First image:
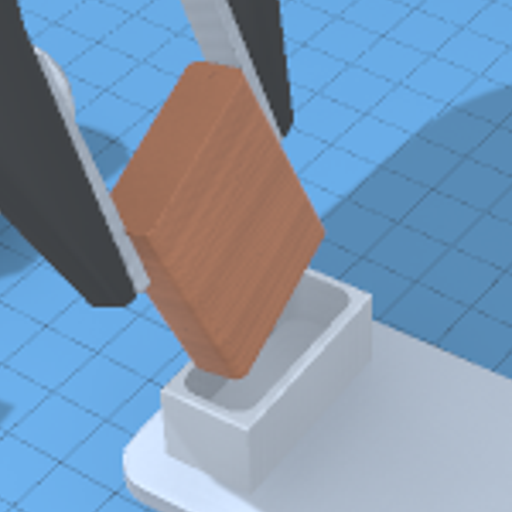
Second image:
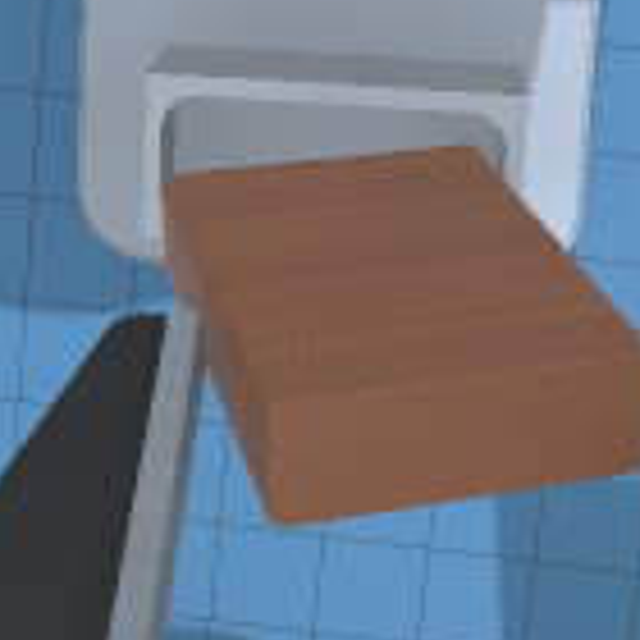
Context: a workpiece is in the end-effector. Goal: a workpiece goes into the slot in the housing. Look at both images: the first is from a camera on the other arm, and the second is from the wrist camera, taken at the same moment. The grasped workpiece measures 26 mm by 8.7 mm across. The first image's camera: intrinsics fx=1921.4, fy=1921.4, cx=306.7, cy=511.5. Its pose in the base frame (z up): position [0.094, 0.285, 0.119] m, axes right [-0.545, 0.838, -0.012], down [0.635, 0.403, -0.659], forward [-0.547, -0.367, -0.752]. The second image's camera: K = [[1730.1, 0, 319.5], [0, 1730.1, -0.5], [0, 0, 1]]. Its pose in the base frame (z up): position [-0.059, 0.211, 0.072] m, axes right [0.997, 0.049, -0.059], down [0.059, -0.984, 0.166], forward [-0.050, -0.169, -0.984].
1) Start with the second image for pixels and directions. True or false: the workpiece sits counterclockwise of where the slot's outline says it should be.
True.
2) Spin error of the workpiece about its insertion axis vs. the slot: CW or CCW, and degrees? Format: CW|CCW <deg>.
CCW 3
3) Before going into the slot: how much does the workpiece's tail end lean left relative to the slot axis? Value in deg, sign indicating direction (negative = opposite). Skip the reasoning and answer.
-20
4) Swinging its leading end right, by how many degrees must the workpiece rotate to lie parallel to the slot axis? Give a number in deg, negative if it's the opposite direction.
+20
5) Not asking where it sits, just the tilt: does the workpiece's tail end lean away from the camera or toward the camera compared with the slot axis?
away
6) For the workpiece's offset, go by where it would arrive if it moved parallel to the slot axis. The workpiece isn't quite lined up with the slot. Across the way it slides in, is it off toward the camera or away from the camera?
away
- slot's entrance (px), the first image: (268, 339)
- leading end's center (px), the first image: (260, 297)
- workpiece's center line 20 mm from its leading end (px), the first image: (208, 209)
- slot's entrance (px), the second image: (331, 170)
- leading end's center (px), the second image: (326, 208)
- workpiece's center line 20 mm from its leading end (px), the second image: (404, 333)
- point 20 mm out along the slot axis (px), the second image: (316, 244)
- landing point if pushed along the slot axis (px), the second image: (331, 182)
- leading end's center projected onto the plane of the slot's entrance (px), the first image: (262, 337)
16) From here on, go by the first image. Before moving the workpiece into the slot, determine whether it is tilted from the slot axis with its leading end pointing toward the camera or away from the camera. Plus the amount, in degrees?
11° away
